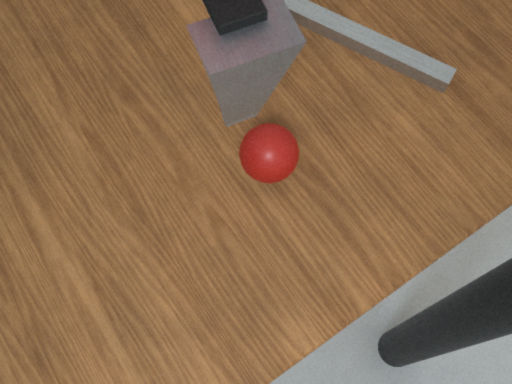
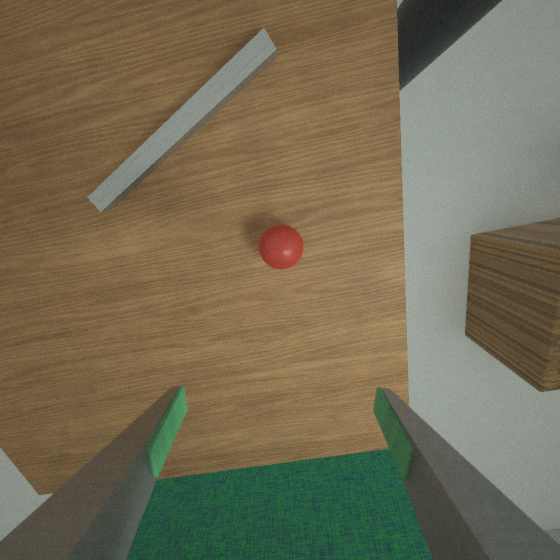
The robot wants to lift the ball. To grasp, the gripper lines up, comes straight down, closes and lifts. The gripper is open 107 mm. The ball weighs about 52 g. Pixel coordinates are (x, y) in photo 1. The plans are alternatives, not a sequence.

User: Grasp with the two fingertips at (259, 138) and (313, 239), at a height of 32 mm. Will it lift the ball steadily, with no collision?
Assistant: No.

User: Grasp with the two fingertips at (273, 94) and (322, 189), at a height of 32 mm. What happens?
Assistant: It slips out as the fingers close.

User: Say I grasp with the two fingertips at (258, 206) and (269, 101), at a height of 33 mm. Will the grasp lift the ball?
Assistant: Yes

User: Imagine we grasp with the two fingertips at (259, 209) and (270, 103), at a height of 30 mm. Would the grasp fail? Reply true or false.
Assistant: false

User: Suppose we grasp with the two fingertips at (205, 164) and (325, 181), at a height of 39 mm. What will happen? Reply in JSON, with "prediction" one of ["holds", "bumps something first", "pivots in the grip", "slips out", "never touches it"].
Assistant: {"prediction": "slips out"}

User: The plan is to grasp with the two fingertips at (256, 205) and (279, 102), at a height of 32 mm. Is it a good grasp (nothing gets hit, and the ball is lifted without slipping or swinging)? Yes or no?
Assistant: Yes

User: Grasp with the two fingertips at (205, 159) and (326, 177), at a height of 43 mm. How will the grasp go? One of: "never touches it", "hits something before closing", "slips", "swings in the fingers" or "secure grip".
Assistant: slips

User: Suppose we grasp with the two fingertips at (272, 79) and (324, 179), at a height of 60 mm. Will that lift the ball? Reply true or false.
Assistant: false

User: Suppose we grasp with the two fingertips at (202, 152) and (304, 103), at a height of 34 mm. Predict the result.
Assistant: A finger catches its edge, and pushes it aside.

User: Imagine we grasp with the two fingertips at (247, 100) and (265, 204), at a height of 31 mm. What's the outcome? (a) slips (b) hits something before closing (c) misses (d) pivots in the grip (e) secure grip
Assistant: e
